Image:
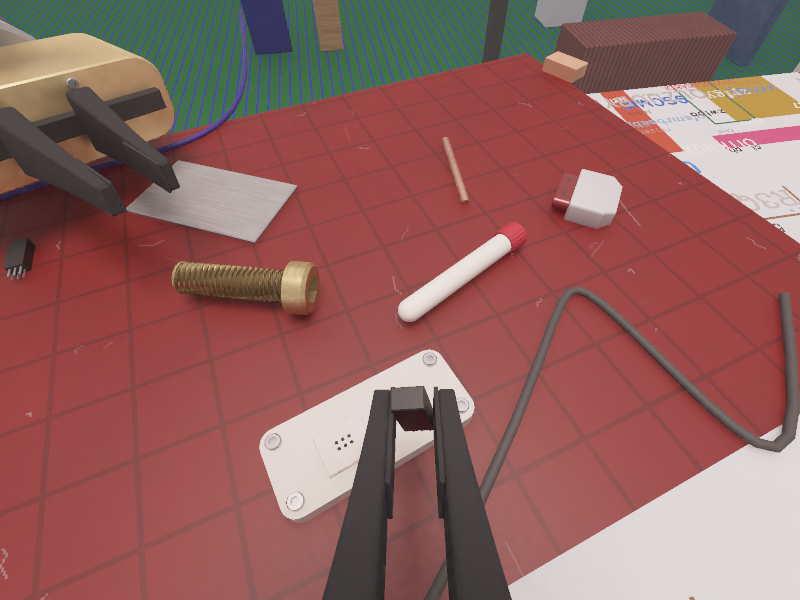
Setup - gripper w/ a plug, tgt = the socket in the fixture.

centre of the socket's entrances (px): [344, 442]
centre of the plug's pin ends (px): [421, 425]
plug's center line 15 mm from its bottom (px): [414, 411]
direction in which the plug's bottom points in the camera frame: [0.17, 0.53, 0.83]
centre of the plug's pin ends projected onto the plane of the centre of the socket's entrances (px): [419, 453]
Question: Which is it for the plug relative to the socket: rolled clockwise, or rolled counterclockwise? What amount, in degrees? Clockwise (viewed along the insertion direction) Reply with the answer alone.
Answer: 30° clockwise
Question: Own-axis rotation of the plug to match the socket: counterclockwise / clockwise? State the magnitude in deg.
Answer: 30° counterclockwise
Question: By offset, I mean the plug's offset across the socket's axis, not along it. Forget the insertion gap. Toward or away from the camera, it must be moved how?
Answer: Away from the camera
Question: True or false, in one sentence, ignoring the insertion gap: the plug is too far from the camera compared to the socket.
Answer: False, it is not too far from the camera.
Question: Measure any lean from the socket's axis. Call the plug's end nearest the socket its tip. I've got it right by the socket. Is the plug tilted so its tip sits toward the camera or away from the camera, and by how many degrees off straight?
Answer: Tip away from the camera, 2°
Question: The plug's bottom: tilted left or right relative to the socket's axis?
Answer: right
